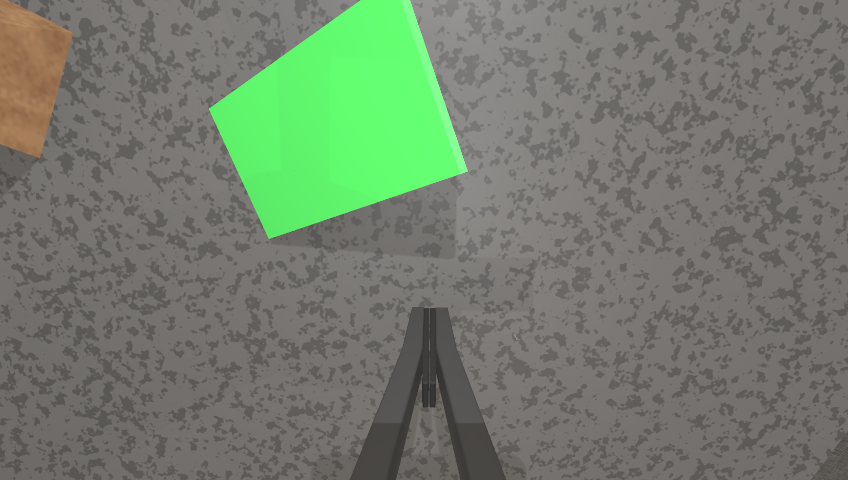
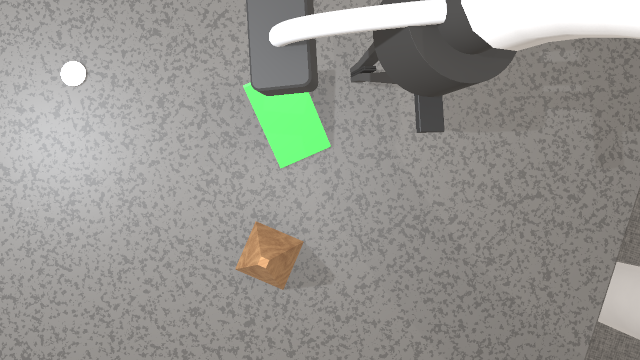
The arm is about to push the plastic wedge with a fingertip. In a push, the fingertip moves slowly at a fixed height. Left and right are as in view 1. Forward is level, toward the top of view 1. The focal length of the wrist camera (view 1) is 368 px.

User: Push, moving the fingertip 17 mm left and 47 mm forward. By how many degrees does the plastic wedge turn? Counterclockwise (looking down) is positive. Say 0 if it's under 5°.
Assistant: 0

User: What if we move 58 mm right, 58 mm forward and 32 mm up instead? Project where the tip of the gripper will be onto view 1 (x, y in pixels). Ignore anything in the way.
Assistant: [690, 138]
